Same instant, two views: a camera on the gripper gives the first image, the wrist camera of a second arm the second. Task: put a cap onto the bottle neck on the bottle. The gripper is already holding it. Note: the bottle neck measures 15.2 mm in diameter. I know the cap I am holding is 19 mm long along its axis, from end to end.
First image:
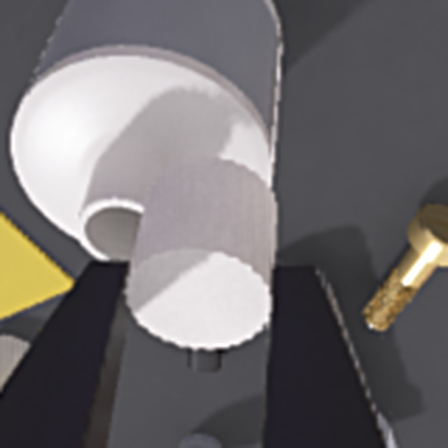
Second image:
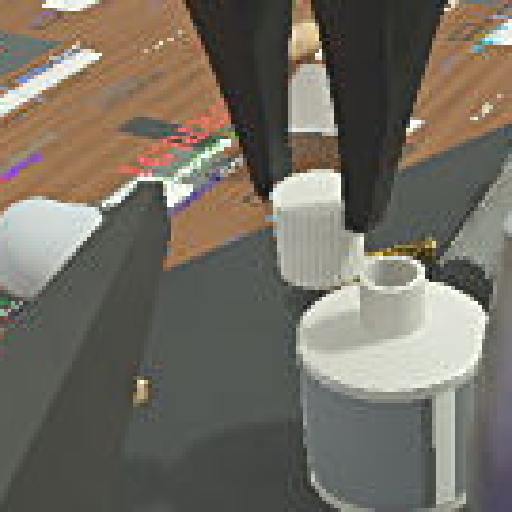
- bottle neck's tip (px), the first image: (123, 235)
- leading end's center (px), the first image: (211, 207)
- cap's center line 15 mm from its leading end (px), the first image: (201, 278)
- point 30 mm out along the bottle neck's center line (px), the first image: (87, 389)
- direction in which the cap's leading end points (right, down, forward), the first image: [0.01, -0.49, 0.87]
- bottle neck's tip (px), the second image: (391, 272)
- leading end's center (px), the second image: (322, 264)
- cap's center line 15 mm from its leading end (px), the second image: (317, 209)
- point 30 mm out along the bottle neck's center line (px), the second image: (387, 156)
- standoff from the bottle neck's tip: 0.5 mm
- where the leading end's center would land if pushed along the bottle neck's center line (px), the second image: (322, 266)
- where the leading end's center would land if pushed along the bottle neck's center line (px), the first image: (211, 205)
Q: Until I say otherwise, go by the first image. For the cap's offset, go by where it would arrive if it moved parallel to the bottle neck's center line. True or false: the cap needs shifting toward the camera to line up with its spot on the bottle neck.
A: False
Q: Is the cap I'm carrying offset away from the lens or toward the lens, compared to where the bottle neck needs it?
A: It's offset toward the lens.
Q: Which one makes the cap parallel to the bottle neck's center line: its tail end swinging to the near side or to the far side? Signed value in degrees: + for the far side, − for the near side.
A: 2
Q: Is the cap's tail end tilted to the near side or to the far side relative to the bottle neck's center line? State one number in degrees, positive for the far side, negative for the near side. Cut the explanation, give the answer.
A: -2
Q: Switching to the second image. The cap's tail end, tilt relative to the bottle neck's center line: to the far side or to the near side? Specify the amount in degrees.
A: near side, 1°
